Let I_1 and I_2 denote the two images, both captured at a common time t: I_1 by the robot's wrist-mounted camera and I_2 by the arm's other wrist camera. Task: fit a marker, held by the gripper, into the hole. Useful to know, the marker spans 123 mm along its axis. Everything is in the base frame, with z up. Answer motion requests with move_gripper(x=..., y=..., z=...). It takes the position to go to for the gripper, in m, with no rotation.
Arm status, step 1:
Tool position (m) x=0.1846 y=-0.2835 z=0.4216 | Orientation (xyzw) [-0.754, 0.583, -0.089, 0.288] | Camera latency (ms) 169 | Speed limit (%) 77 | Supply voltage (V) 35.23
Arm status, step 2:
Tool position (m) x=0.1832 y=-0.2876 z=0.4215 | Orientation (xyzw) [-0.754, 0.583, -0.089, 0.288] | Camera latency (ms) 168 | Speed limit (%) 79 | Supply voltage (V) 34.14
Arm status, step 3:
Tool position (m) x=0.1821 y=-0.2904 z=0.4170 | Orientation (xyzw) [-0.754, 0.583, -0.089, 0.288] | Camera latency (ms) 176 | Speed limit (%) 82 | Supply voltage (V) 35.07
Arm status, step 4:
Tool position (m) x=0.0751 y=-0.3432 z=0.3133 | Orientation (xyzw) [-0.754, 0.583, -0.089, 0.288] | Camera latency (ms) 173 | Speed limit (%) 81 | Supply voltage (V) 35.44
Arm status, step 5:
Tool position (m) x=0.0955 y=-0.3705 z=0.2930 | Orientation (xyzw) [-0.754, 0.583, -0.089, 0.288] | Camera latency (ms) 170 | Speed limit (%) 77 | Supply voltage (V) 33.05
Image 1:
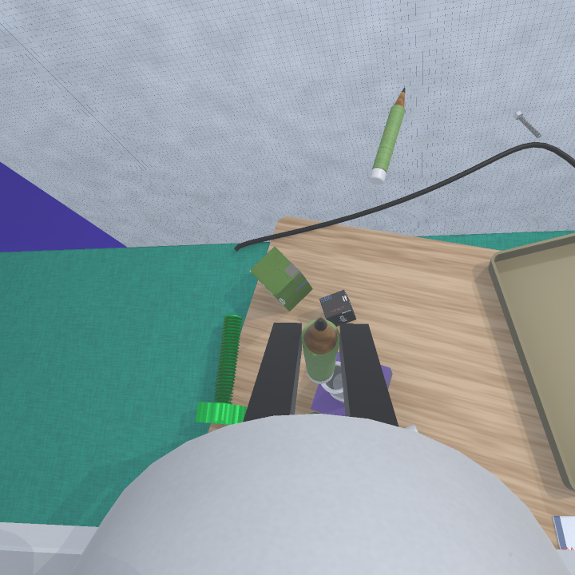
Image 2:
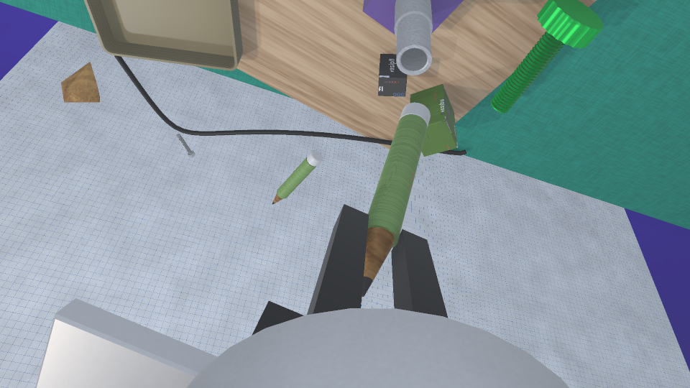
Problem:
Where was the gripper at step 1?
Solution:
x=0.1846 y=-0.2835 z=0.4216
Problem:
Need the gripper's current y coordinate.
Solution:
-0.3705
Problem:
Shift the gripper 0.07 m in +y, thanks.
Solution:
move_gripper(x=0.0955, y=-0.3005, z=0.2930)
